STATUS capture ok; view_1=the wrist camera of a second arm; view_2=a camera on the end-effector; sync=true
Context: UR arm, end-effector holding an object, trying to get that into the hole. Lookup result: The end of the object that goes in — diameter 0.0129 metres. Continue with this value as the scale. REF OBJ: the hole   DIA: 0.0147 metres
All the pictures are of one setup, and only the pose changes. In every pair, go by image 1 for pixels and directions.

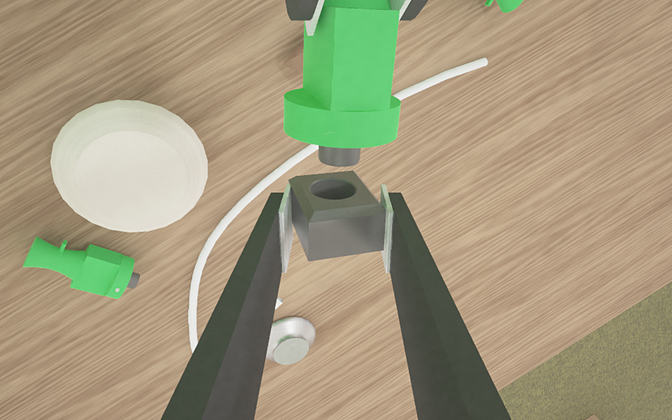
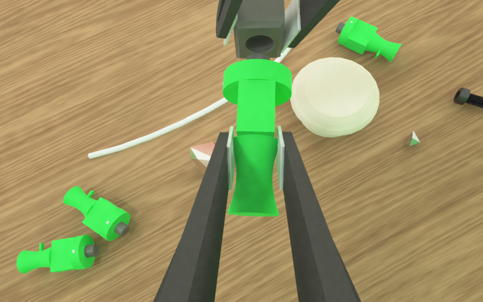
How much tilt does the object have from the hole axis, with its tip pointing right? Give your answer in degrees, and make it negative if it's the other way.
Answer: -1

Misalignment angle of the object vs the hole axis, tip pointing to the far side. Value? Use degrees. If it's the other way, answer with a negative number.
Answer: -4

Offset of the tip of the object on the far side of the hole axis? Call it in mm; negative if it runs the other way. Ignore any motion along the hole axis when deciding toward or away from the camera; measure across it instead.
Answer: -1.5

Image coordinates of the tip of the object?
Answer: (338, 159)

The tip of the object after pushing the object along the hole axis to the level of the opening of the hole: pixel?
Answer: (337, 190)

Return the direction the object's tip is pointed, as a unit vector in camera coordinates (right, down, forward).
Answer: [-0.05, 0.90, 0.43]

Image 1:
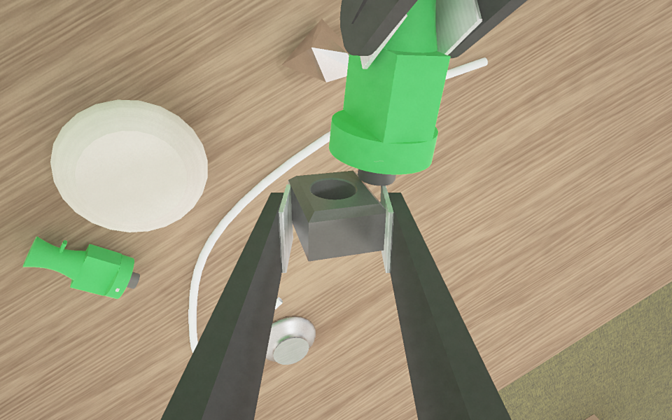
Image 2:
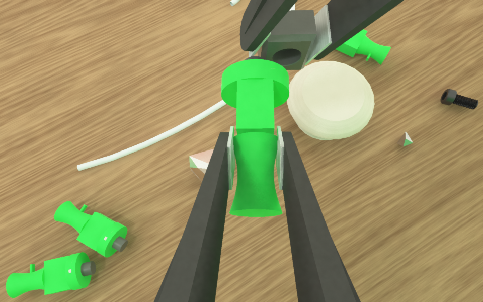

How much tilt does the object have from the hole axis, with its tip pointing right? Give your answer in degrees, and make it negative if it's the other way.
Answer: -4

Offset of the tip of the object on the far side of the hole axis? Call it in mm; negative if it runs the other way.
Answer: +8.7

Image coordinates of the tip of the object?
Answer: (376, 177)

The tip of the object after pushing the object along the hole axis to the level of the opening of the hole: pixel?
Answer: (376, 179)

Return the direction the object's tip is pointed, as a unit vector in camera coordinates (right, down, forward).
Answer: [-0.10, 0.87, 0.49]

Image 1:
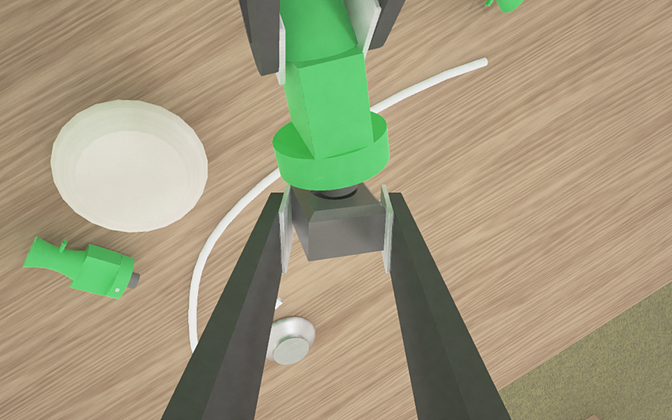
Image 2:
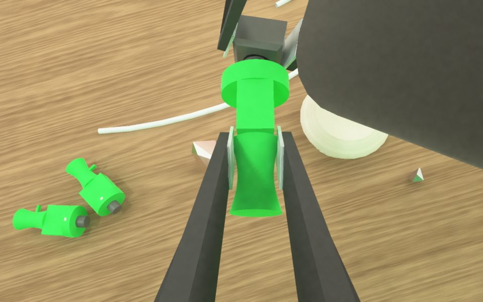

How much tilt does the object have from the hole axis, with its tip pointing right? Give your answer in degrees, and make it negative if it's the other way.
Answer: +10

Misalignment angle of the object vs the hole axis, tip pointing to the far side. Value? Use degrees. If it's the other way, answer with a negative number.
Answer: +5

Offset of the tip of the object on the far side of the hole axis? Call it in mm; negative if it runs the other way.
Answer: -2.2

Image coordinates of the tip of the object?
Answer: (338, 186)

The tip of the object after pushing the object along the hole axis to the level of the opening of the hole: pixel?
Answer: (338, 191)

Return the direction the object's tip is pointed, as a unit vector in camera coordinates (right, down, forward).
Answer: [0.15, 0.82, 0.55]
